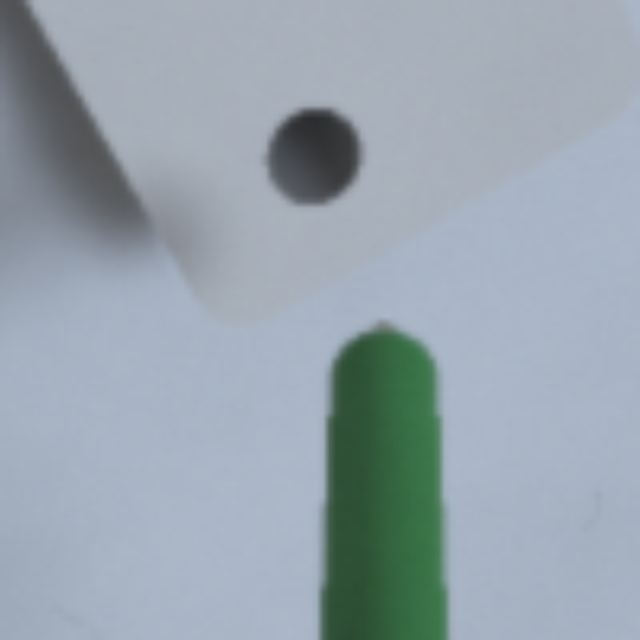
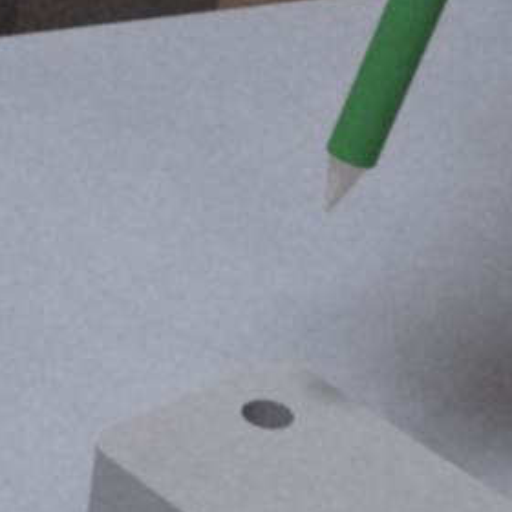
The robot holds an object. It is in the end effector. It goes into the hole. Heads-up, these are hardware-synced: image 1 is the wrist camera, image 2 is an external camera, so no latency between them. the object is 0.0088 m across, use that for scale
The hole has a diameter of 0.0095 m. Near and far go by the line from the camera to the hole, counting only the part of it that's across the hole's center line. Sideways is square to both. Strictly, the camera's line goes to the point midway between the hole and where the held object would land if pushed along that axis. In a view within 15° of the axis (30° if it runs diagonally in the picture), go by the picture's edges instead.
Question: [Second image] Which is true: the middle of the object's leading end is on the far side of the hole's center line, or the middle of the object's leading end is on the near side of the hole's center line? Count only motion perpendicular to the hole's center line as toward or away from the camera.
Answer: Near side
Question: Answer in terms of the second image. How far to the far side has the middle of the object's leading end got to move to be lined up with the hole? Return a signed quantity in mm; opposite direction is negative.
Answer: +0.9
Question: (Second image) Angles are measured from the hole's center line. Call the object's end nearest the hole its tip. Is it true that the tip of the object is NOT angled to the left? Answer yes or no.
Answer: no
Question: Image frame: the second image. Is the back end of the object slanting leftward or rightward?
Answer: It slants rightward.
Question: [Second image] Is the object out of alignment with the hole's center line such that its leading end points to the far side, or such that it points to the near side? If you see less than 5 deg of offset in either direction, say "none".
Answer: Near side
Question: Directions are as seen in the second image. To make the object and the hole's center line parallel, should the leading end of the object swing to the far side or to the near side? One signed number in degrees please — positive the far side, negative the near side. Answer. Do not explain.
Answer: +6
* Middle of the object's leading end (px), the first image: (383, 321)
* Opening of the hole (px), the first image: (314, 157)
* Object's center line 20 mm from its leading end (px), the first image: (383, 437)
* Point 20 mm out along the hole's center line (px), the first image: (360, 239)
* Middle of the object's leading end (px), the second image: (327, 211)
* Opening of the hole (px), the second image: (267, 414)
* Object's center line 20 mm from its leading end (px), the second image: (372, 106)
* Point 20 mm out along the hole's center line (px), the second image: (283, 319)
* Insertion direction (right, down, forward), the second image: [-0.06, 0.84, 0.54]
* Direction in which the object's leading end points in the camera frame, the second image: [-0.29, 0.84, 0.47]
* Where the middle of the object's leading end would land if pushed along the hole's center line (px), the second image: (289, 421)
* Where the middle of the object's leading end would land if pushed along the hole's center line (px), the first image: (280, 134)
